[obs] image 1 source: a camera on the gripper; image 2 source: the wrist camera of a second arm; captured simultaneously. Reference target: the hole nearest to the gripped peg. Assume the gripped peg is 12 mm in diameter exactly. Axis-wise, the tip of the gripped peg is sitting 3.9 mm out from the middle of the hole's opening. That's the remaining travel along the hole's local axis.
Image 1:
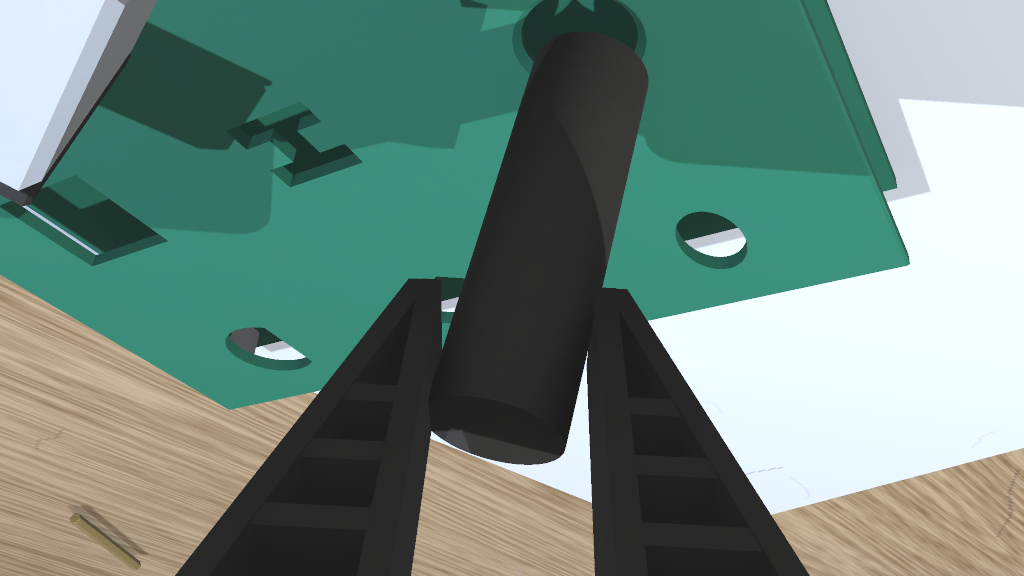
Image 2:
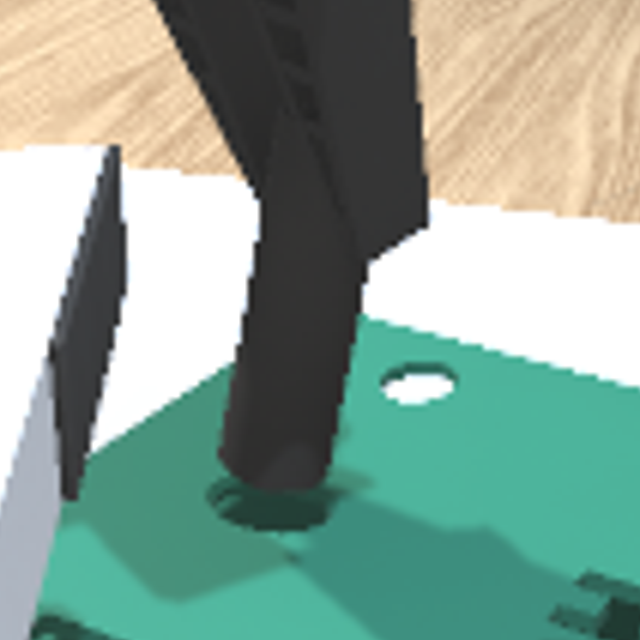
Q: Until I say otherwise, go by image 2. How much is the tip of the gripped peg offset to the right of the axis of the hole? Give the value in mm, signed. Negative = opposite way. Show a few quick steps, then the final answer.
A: Tip at [273, 459], hole at [271, 500]
Gap along the axis ≈ 3.9 mm
Pushed straight in, it lands at [270, 493]
Its miss has a component of 1.6 px to the left
Scale that way ≈ 9.43 px/mm
Offset = 1.6 / 9.43 = 0.2 mm
=> -0.2
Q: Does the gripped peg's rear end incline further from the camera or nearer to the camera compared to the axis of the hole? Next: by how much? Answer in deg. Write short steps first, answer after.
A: If it were straight, the gripped peg would be seen about 64° from end-on
It's seen about 57° from end-on
Its rear end leans 64 - 57 = 7° nearer to the camera, so its tip points further from the camera
=> 7° nearer
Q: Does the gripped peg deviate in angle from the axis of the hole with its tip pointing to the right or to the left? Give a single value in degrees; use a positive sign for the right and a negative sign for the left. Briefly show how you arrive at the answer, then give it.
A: Tip at [273, 459]
30 mm back along its center line: [321, 207]
If it were straight, that would be at [294, 189]
The difference has a component of 27.5 px to the right
At about 9.83 px/mm, that's 27.5 / 9.83 = 2.8 mm
Its rear end leans asin(2.8 / 30) = 5° that way, so its tip points to the left
=> -5
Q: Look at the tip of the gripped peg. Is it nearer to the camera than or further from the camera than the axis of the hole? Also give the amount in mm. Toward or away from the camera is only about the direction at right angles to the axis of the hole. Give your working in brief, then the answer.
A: Image 2: tip at [273, 459], hole at [271, 500]
Image 1: tip at [590, 76], hole at [578, 43]
Let g be the gap along the axis, d the offset away from image 2's camera, and s the offset to the right in image 2
s ≈ -0.2 mm
In image 2 it looks 4.2 mm out along the axis: 0.89 g + 0.45 d = 4.2
In image 1 it looks 1.4 mm across the axis (right is positive): 0.82 d - 0.57 s = 1.4
Solving: g = 3.9 mm, d = 1.6 mm
=> 1.6 mm further
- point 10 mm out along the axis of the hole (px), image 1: [574, 114]
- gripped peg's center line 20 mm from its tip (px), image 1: [548, 230]
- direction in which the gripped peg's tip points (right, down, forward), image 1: [0.24, -0.82, 0.52]
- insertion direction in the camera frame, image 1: [0.08, -0.84, 0.54]
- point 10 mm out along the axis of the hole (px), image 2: [278, 412]
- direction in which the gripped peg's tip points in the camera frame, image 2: [-0.16, 0.93, 0.34]
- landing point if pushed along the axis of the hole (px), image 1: [591, 49]
